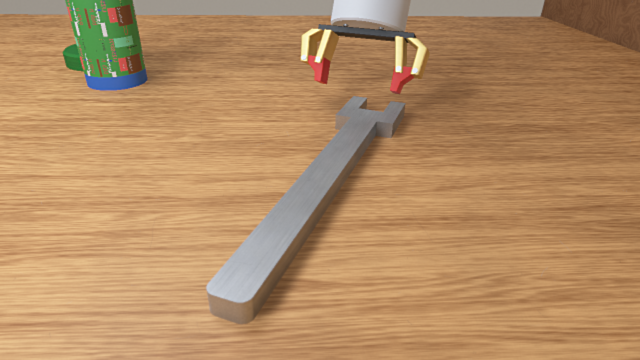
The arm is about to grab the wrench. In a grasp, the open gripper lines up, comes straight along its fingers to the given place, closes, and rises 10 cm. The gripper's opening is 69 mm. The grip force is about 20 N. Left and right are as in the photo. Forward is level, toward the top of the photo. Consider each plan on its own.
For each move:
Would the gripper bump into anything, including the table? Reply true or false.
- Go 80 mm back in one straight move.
false
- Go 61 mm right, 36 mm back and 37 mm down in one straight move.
true
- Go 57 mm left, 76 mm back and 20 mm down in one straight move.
true
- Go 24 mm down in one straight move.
true
